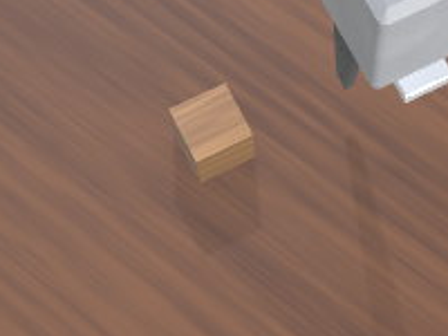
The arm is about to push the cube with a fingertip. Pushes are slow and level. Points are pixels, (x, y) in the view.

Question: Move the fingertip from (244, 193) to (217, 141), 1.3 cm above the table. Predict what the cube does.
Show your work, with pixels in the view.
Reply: In the view, it goes mostly up.
The center of mass is at (212, 133).
The push's line passes through the center of mass.
Pushing up, through the center of mass, slides it with almost no turn.
Answer: It slides along with almost no turn.
